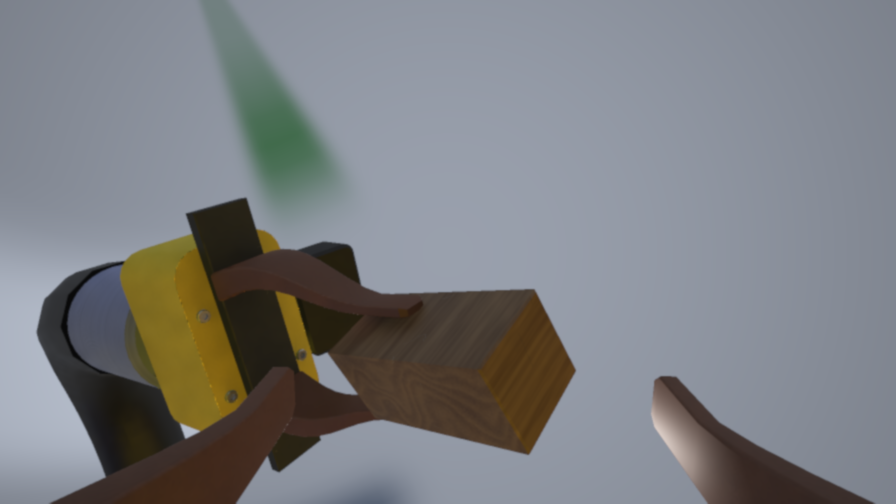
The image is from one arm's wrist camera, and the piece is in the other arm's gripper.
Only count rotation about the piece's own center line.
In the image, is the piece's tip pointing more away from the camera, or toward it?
toward
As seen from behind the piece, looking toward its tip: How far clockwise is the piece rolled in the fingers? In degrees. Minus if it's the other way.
17.1
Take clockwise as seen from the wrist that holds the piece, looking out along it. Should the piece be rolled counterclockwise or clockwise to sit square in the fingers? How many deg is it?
counterclockwise, 17.1 deg
